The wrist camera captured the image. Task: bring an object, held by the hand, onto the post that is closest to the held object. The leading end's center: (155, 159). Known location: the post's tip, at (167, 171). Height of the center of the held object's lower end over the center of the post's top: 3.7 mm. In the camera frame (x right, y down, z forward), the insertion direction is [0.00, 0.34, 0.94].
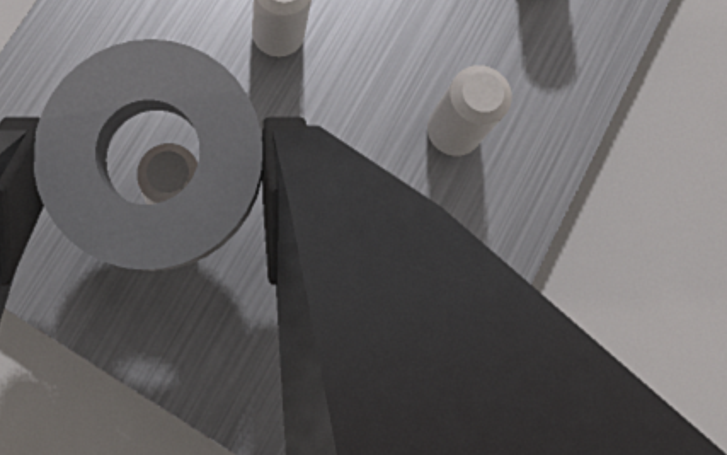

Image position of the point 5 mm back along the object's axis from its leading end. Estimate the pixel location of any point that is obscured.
(151, 155)
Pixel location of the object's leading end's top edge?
(156, 53)
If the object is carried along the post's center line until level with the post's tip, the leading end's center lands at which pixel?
(157, 165)
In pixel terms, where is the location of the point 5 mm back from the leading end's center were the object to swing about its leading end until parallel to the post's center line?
(153, 151)
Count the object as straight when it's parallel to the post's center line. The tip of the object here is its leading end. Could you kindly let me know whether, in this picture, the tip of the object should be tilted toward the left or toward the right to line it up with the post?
The tip should be tilted toward the left.
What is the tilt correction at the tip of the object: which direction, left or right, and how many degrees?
Left, 3°
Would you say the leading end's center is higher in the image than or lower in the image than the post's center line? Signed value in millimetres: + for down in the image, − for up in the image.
-0.9
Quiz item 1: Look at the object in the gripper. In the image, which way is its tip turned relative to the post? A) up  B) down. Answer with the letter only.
A
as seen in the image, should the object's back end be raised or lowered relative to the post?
it should be raised.
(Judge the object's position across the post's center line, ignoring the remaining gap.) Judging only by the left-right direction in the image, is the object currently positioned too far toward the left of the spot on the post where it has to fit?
Yes
